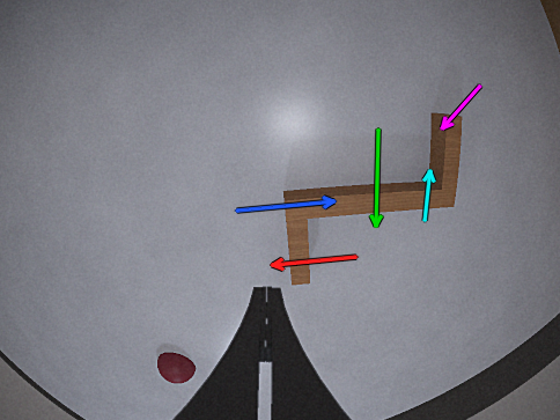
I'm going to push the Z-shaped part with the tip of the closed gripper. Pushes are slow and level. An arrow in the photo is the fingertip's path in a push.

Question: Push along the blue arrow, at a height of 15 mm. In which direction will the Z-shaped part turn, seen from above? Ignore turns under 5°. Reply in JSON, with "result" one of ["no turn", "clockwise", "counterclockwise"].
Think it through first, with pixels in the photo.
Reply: The push goes from (237, 210) to (333, 201).
In the photo, it goes mostly right.
The center of mass is at (374, 197).
The push's line passes through the center of mass.
Pushing right, through the center of mass, slides it with almost no turn.
Answer: {"result": "no turn"}
